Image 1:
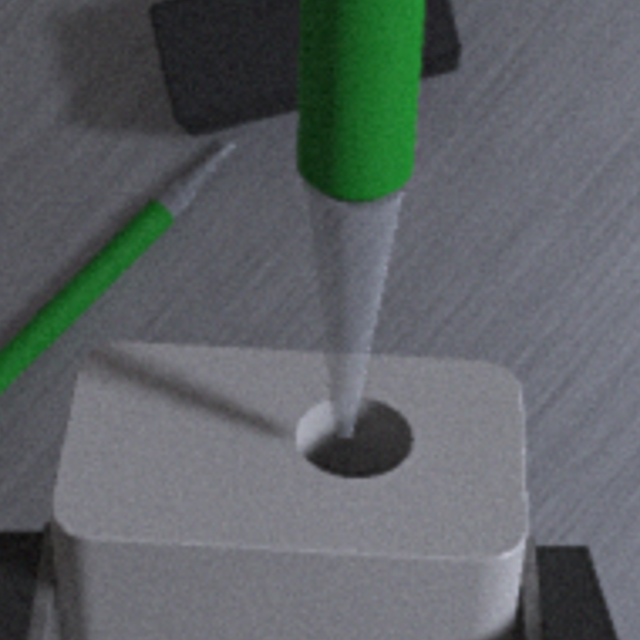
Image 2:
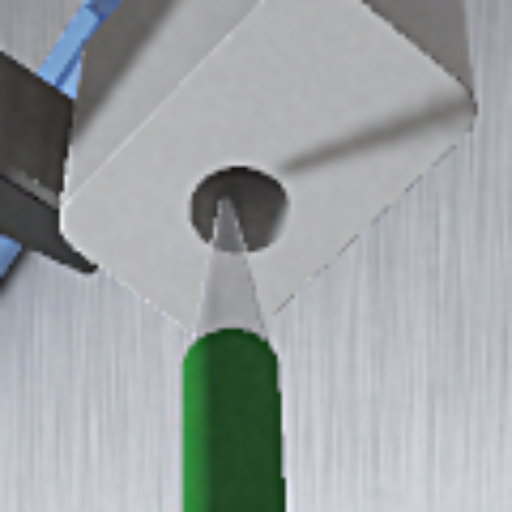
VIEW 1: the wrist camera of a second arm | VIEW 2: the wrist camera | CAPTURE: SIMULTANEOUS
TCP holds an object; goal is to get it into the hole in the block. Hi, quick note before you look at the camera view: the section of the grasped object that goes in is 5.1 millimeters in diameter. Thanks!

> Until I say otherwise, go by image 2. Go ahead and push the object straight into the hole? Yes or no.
No. Move the object 1 mm right and 2 mm to the far side. Then slide it straight in.
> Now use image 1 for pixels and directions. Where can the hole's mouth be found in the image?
x=354, y=436
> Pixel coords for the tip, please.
x=343, y=432
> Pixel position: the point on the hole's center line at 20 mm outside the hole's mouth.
x=370, y=157
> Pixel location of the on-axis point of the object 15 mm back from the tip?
x=352, y=217
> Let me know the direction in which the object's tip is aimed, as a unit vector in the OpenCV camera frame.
[-0.01, 0.76, 0.65]
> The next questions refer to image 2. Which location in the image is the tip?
x=226, y=204
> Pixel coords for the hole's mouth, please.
x=239, y=210
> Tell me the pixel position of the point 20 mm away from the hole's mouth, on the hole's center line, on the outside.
x=234, y=382
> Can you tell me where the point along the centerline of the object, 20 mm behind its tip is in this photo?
x=231, y=385
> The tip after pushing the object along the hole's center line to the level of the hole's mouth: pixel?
x=227, y=189
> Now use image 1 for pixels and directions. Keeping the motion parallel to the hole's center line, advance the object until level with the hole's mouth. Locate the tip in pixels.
x=342, y=456
